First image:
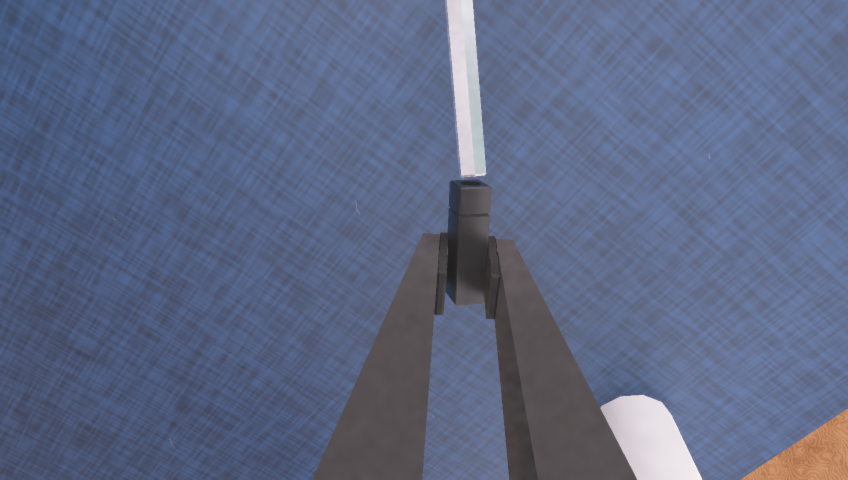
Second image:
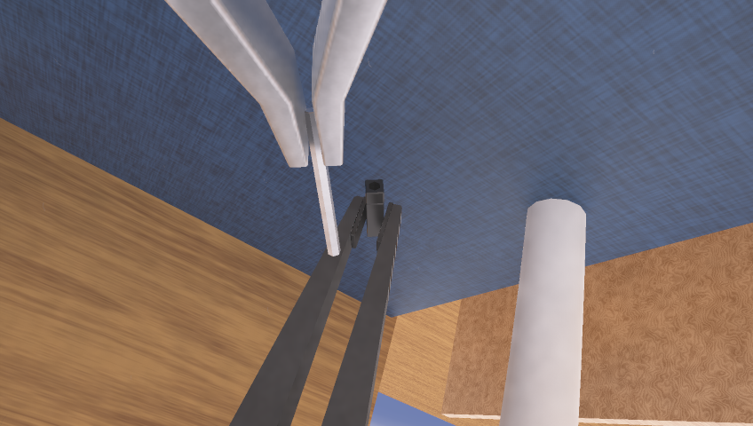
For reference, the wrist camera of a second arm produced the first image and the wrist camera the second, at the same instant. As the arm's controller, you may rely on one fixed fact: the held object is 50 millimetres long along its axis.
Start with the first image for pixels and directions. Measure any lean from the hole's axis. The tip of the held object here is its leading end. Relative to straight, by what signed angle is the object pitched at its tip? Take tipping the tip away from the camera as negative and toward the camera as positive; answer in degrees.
+12°

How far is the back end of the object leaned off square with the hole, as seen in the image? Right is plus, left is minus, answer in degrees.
-8°

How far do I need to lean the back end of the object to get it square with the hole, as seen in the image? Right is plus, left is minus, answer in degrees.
8°

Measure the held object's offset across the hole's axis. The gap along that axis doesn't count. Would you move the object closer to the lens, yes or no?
No

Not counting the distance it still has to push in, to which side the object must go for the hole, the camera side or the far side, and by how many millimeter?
To the far side, 44.1 mm.

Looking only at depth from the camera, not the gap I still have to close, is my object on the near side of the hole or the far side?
It's on the near side.
